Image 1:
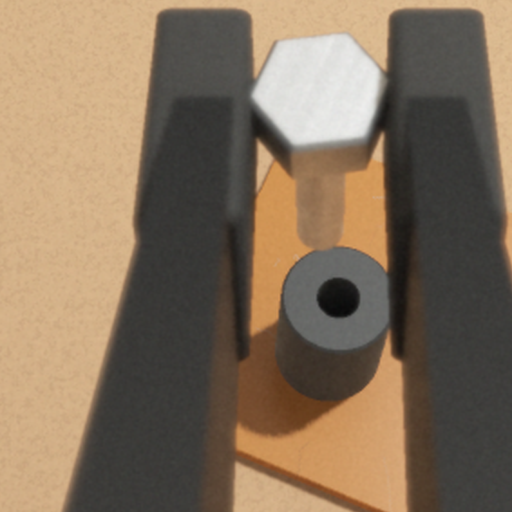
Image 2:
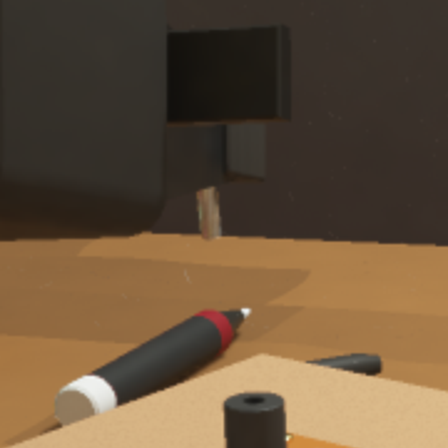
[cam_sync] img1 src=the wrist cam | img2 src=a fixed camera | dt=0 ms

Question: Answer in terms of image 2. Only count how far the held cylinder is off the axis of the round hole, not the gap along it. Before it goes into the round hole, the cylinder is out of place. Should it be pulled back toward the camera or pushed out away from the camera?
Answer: Pushed out
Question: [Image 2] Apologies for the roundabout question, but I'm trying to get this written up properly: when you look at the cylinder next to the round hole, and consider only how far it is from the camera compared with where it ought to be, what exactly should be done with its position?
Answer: Move it farther from the camera
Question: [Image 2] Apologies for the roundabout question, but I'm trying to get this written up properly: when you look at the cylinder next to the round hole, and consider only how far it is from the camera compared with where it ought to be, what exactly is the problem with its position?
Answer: It's too close to the camera
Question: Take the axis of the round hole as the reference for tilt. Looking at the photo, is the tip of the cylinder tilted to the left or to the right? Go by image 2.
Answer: To the right.
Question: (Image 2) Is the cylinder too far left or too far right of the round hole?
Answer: left
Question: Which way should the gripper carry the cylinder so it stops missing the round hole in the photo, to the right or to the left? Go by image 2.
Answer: It should carry it to the right.
